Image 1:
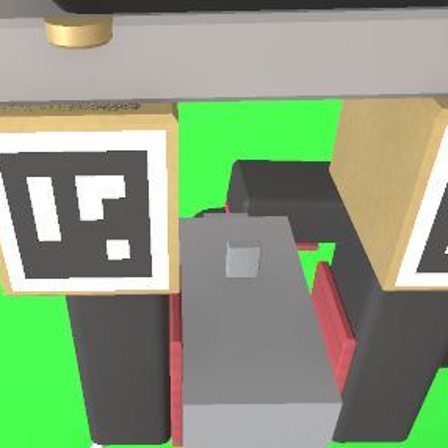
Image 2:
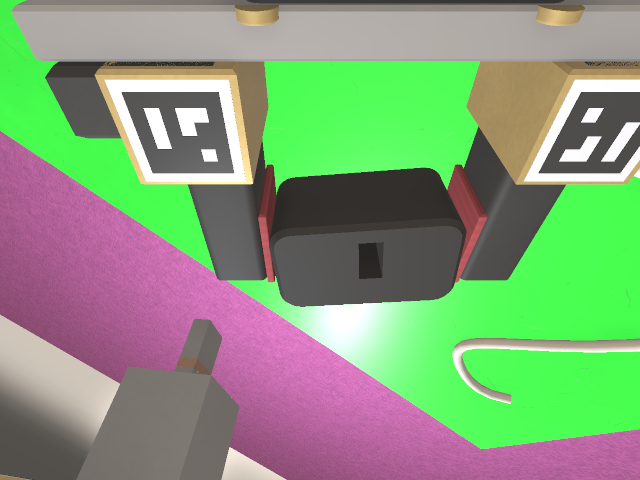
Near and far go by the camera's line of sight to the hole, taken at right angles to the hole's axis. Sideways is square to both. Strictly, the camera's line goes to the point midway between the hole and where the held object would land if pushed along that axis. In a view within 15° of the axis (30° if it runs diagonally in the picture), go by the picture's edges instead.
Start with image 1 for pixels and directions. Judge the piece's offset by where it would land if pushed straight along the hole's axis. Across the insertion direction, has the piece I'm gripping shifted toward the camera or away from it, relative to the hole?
It has shifted toward the camera.
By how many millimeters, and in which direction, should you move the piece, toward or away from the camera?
37.2 mm away from the camera
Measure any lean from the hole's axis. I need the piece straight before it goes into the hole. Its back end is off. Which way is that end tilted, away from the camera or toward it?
Toward the camera.
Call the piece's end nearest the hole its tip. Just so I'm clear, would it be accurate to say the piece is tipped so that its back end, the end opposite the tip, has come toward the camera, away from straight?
Yes
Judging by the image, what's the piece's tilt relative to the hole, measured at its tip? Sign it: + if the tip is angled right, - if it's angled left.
6°
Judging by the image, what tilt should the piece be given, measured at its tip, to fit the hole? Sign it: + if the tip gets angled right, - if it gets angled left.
-6°
